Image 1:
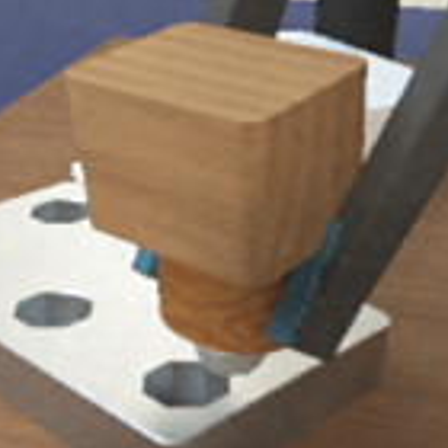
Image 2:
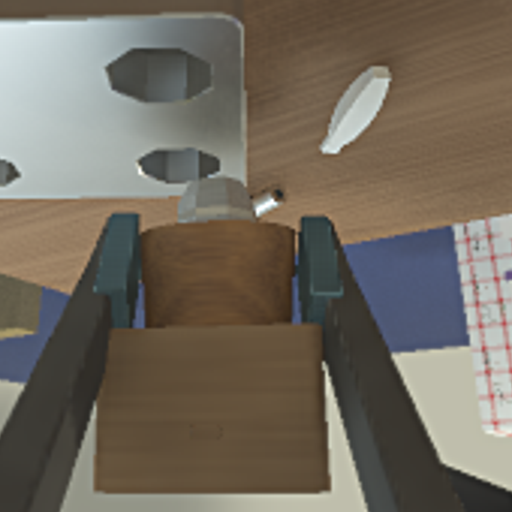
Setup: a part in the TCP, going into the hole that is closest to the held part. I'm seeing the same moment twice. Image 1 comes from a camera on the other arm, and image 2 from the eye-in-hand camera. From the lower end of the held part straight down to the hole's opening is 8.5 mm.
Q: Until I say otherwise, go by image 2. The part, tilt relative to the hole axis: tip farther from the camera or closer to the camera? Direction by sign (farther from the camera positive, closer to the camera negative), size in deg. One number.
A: -5
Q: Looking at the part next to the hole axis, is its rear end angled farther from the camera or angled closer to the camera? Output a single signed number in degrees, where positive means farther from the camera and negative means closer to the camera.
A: 5
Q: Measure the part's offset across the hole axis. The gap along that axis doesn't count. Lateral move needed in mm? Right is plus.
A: -10.1 mm
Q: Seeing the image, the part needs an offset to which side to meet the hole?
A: The left
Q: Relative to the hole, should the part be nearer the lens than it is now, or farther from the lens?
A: Farther
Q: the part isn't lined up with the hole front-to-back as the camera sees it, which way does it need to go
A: back, away from the camera
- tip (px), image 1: (233, 360)
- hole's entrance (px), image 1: (186, 382)
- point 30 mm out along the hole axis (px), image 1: (183, 278)
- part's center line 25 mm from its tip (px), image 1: (228, 274)
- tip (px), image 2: (216, 184)
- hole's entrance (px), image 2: (179, 166)
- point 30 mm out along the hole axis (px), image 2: (177, 271)
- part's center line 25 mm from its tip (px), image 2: (217, 279)
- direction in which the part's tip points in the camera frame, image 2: [-0.01, -0.94, 0.33]
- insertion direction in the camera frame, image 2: [0.00, -0.91, 0.42]
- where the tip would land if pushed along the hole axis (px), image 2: (216, 155)
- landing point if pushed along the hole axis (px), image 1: (233, 388)
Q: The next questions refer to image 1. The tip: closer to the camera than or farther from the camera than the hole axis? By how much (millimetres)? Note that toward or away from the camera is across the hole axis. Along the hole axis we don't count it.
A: 2.8 mm closer
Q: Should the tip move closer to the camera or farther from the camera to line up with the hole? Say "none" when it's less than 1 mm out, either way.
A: farther
